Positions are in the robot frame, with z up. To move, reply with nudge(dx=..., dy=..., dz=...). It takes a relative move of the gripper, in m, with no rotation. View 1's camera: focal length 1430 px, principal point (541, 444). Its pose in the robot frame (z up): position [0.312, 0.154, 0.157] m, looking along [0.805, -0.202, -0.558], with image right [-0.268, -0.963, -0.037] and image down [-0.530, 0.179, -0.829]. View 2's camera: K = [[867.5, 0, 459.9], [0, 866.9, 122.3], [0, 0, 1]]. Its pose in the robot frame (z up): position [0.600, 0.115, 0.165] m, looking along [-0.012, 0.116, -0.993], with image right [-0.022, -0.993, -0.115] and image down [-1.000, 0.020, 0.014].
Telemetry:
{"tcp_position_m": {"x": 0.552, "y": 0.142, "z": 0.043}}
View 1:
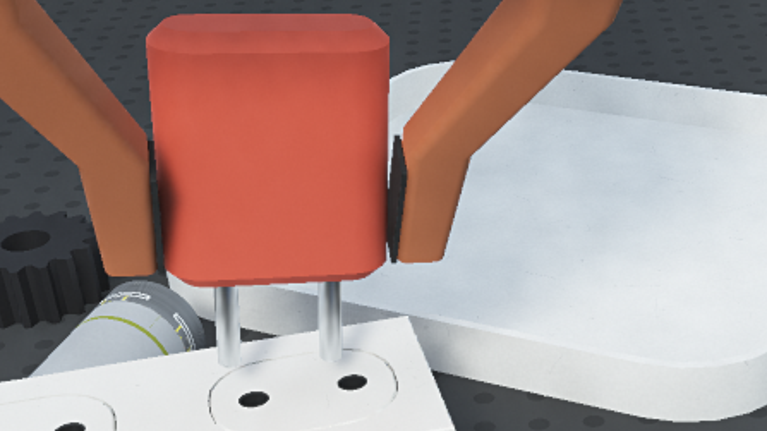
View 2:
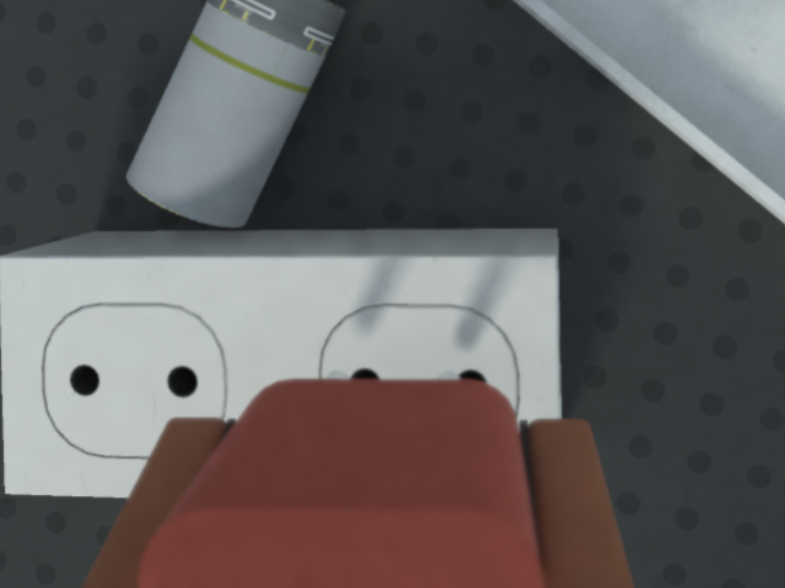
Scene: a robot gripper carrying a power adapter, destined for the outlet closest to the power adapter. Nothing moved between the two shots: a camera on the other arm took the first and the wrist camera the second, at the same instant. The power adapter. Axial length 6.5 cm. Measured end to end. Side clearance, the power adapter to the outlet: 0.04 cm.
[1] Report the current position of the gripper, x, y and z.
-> {"x": 0.552, "y": 0.142, "z": 0.043}
